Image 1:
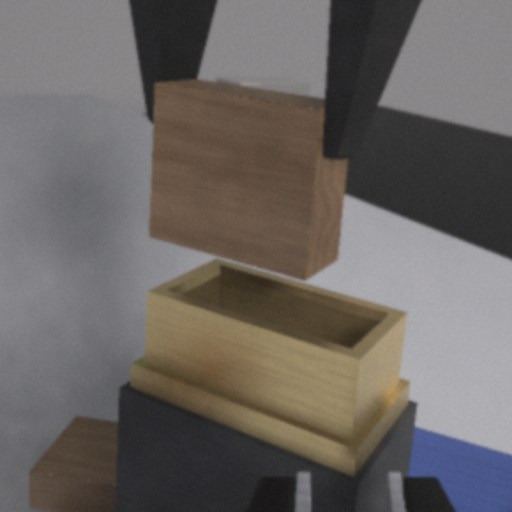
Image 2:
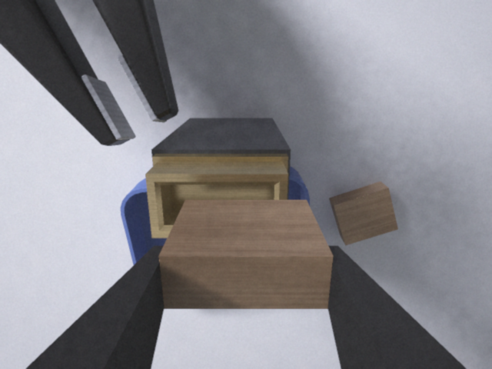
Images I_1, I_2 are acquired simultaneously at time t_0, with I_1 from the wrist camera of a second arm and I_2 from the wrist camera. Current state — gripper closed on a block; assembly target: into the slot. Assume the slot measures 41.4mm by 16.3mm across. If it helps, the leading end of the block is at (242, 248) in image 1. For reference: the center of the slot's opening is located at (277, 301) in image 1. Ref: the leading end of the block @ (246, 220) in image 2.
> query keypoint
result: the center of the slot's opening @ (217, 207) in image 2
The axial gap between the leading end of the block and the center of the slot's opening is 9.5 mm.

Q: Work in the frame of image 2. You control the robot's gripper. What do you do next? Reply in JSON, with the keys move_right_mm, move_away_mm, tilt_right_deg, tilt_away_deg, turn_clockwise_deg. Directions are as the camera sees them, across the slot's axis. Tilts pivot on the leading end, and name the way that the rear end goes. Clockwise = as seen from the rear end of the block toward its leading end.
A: {"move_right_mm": -10.4, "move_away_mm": 0.4, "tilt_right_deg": 0, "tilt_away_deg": 0, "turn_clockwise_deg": 0}
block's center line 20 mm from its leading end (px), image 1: (248, 160)
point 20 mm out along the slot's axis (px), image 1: (284, 213)
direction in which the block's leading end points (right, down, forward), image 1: [-0.09, 0.98, 0.19]
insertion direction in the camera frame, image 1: [-0.09, 0.98, 0.19]
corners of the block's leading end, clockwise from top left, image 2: (185, 199), (306, 199), (303, 239), (188, 239)
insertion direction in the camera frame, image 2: [0.00, -0.33, 0.94]
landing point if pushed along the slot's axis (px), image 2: (246, 208)
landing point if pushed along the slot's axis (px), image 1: (239, 288)
